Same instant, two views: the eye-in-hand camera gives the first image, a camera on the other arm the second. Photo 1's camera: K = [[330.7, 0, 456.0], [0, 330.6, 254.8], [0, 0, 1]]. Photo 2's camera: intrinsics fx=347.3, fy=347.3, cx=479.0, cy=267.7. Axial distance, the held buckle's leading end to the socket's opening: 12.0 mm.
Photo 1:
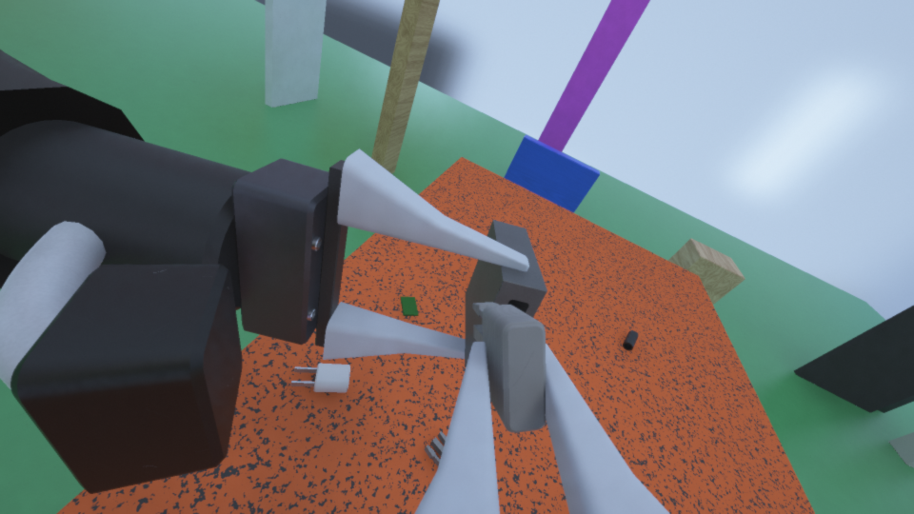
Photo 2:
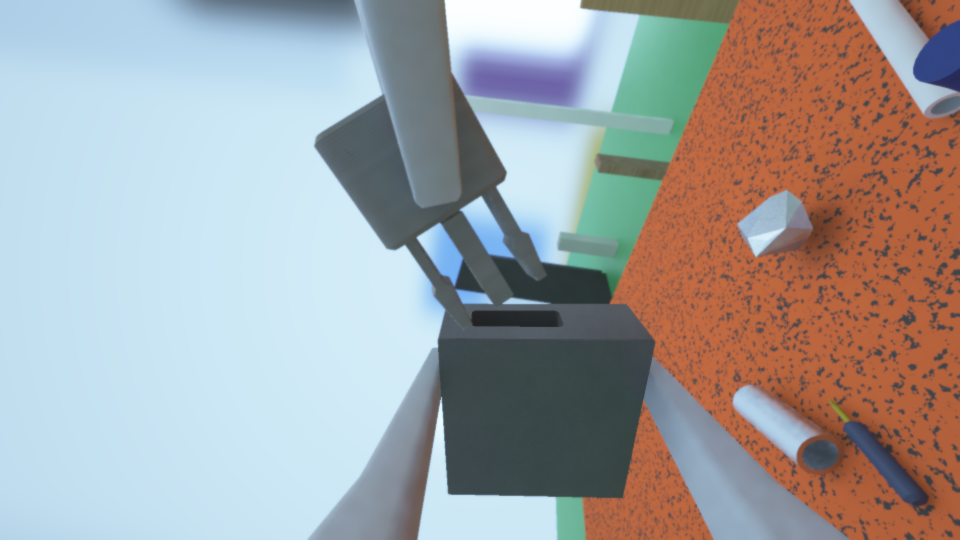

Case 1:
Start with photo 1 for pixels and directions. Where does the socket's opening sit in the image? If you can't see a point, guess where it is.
(509, 322)
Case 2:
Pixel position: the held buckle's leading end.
(483, 330)
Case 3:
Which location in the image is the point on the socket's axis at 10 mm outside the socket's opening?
(512, 341)
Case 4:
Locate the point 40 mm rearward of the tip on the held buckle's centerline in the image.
(525, 377)
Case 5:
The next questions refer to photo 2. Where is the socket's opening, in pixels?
(516, 318)
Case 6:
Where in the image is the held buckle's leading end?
(501, 297)
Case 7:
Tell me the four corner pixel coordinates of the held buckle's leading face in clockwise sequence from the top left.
(458, 318), (534, 267), (547, 275), (463, 330)
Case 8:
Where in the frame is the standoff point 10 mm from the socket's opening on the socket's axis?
(517, 280)
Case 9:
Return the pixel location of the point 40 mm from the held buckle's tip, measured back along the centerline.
(381, 107)
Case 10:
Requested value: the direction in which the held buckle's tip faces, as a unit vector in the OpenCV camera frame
[0.51, 0.81, 0.27]
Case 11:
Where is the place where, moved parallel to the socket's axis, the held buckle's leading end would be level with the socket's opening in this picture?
(500, 348)
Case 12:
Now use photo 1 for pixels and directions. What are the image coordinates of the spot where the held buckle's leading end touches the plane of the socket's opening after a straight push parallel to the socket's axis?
(481, 307)
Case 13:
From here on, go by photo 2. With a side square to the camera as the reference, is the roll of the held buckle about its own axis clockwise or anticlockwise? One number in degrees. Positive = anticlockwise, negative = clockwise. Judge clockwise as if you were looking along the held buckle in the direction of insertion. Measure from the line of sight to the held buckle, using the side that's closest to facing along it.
3
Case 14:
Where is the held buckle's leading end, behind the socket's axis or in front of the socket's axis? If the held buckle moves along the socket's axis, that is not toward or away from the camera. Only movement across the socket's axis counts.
in front
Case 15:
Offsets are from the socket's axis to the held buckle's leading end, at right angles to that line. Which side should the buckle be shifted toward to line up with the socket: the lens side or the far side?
the far side
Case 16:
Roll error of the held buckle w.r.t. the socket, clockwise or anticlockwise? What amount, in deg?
anticlockwise, 15 degrees
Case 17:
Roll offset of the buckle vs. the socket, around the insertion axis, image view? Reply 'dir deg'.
ccw 15
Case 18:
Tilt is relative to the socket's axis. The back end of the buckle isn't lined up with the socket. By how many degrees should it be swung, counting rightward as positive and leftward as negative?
+30°
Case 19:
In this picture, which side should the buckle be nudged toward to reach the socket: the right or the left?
It should be nudged toward the right.
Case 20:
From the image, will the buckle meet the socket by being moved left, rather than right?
No
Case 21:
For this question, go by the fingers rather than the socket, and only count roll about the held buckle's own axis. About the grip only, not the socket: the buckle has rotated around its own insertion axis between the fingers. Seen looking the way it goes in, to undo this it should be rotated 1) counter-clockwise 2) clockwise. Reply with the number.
2
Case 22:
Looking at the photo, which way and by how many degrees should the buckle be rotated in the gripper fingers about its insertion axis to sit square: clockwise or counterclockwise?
clockwise, 2°
